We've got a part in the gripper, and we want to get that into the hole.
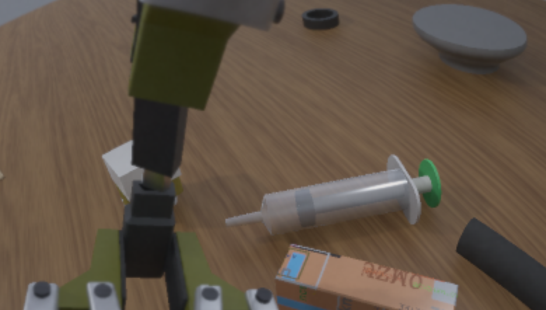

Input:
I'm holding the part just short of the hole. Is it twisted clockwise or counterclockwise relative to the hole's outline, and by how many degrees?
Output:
Clockwise, 28 degrees.
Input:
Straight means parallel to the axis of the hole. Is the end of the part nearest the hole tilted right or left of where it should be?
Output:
right
